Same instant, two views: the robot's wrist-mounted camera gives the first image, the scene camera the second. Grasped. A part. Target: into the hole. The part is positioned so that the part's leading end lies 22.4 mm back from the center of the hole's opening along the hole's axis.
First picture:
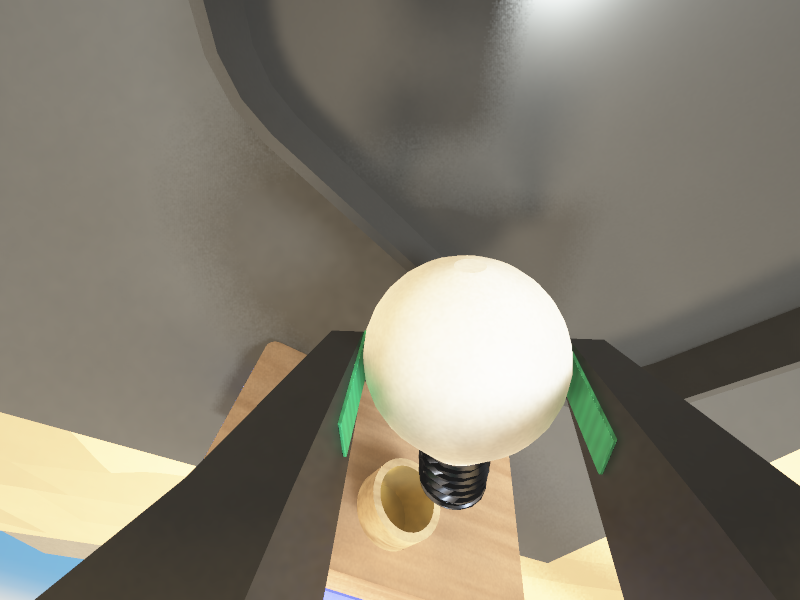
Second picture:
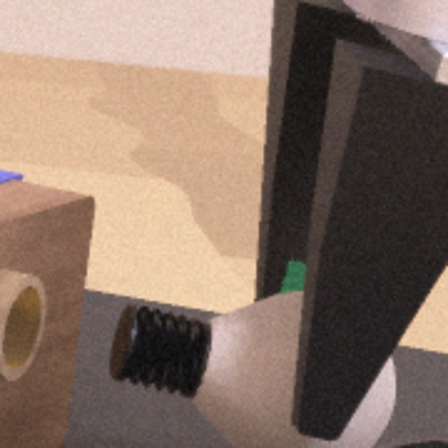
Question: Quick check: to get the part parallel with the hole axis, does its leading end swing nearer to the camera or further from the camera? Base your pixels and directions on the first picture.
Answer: nearer

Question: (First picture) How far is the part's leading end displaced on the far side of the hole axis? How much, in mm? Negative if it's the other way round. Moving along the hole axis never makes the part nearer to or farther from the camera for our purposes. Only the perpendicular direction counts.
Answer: -1.6

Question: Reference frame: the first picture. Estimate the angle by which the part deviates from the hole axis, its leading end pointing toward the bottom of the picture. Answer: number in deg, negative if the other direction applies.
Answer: 27

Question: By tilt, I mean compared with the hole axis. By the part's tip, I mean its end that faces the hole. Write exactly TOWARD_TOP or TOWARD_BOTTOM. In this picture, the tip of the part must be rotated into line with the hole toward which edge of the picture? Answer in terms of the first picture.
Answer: TOWARD_TOP
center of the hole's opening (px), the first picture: (407, 497)
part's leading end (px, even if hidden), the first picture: (452, 478)
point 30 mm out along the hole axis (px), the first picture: (470, 458)
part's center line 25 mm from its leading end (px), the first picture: (458, 407)
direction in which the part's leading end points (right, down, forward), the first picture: [0.03, 0.85, 0.52]
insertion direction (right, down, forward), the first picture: [-0.49, 0.63, 0.61]
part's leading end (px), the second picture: (120, 340)
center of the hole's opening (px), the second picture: (22, 328)
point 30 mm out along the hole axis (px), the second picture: (152, 359)
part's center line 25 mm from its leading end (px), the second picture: (235, 368)
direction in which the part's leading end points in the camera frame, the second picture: [-0.97, -0.23, -0.11]
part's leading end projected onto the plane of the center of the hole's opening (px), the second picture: (23, 317)
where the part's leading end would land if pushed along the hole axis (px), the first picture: (406, 505)
